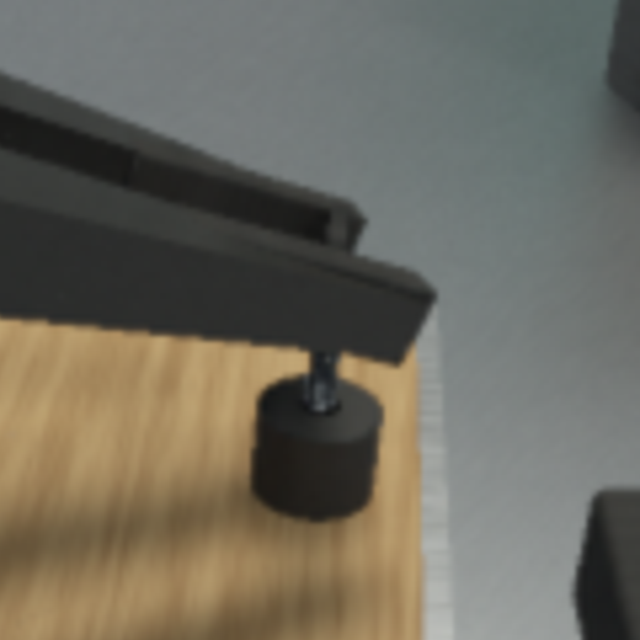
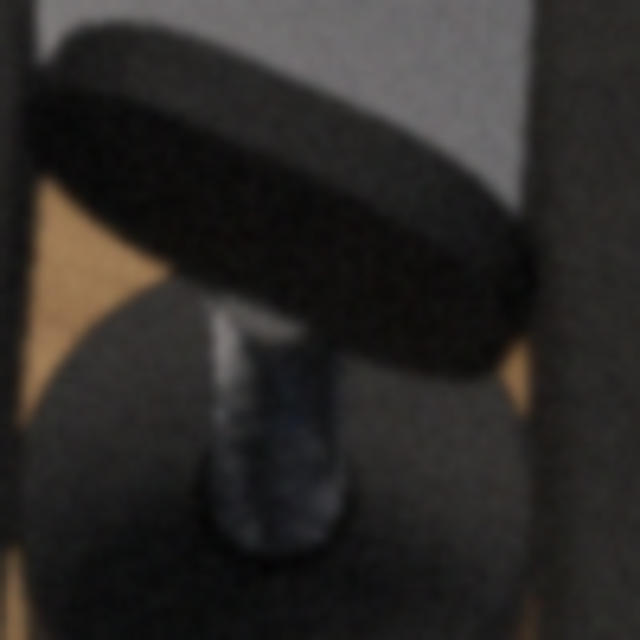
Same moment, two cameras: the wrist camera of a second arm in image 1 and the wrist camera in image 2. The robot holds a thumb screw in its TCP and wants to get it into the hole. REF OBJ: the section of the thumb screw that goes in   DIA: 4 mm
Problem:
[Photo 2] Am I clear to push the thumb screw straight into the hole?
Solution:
Yes. It's lined up and straight, so slide it straight in.
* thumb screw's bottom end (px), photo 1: (319, 402)
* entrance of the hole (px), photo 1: (320, 405)
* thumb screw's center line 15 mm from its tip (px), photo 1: (331, 298)
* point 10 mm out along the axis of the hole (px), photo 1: (328, 337)
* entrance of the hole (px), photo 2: (276, 492)
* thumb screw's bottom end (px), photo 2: (276, 492)
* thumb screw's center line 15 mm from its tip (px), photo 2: (279, 292)
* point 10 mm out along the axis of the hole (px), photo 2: (279, 365)
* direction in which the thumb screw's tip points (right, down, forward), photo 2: [-0.01, 0.53, 0.85]
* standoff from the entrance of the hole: 0.04 cm
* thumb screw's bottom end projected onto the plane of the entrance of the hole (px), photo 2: (276, 497)
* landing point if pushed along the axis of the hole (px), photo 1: (319, 405)
